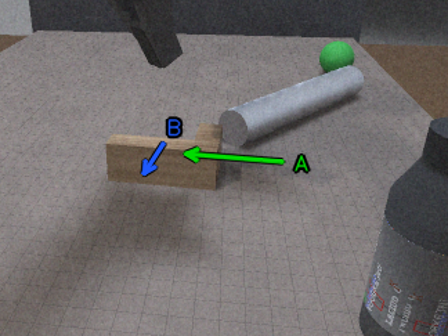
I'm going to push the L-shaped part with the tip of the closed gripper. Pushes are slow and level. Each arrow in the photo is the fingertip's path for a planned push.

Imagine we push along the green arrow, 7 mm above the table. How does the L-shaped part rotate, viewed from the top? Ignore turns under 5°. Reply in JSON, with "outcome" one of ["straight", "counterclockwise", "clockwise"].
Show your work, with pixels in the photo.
The push goes from (282, 161) to (186, 153).
In the photo, it goes mostly left.
The center of mass is at (176, 158). Projected to the push's height, it's at (176, 167).
The push's line passes above the center of mass.
Pushing left, above the center of mass, turns it counterclockwise.
Answer: {"outcome": "counterclockwise"}
